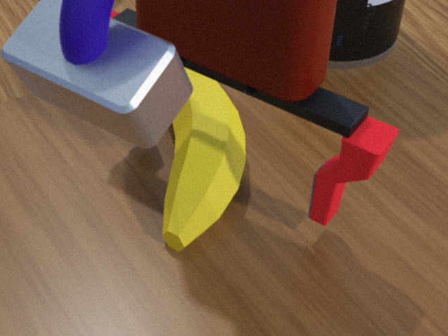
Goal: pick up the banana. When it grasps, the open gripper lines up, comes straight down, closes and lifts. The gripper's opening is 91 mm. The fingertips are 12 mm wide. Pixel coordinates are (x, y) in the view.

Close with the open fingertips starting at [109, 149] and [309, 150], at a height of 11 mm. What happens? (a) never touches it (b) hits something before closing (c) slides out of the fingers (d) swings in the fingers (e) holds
e
